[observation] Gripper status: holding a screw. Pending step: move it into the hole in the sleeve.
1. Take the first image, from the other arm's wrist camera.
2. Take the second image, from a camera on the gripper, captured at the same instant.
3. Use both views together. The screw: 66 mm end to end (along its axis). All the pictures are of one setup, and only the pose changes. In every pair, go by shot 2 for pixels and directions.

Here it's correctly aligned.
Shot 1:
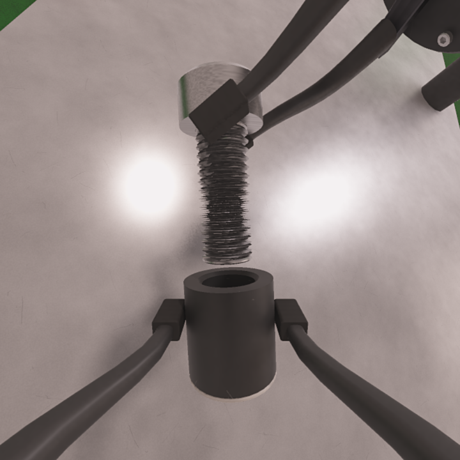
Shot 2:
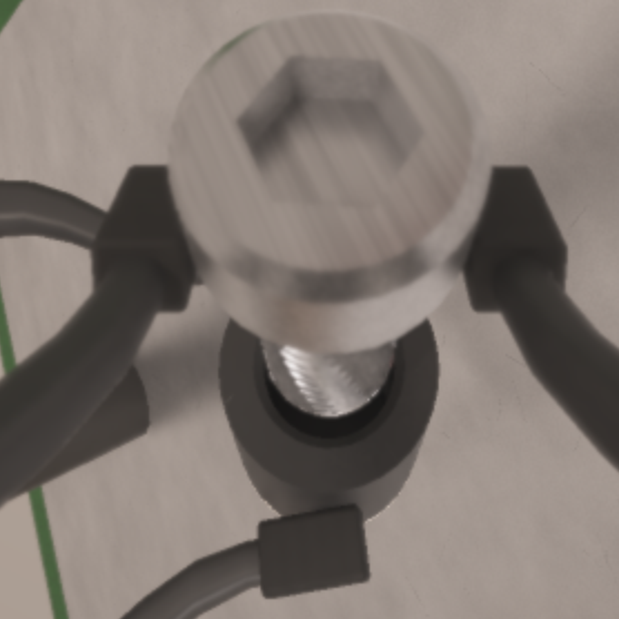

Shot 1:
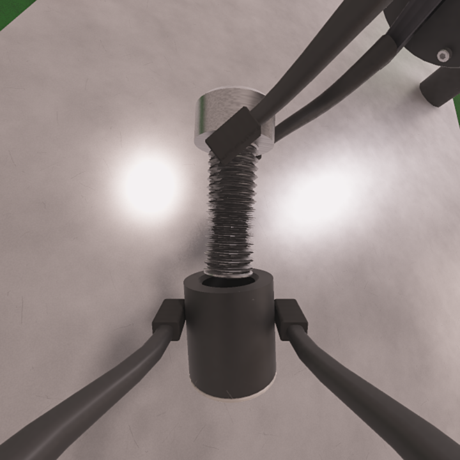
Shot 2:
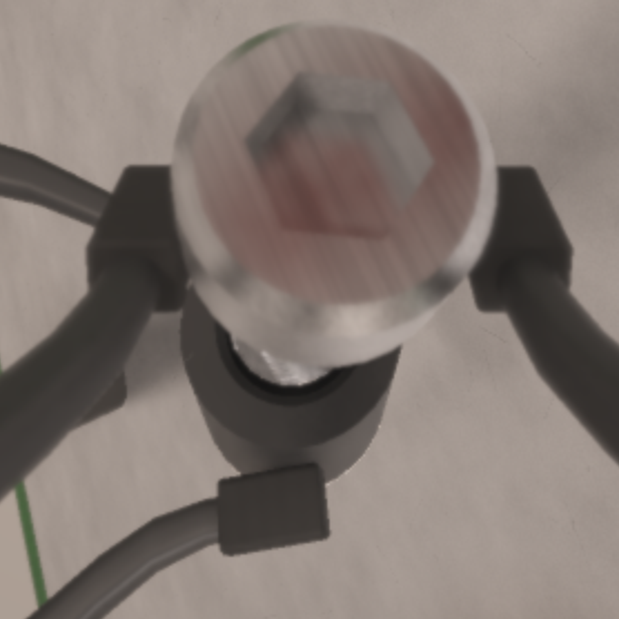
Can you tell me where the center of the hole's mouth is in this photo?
(292, 319)

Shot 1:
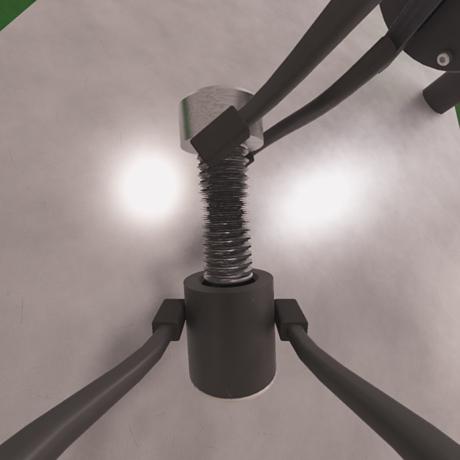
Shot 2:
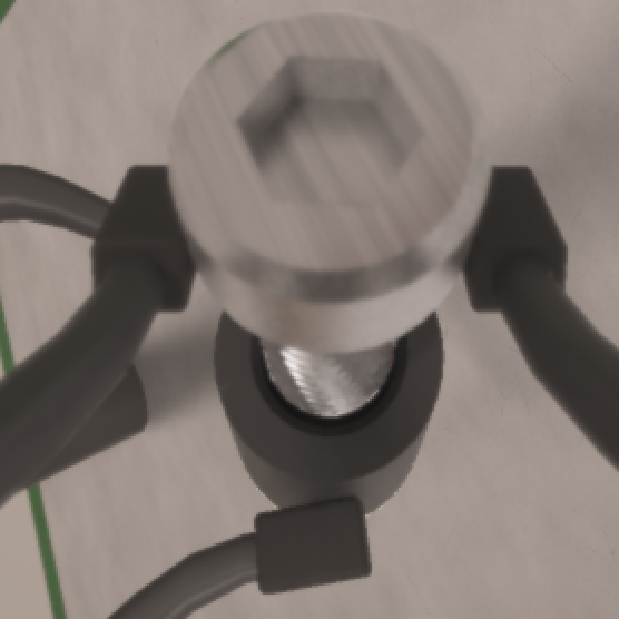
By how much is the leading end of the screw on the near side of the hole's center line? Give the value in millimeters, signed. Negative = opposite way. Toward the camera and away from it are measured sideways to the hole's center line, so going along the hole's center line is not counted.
0
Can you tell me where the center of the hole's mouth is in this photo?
(329, 346)
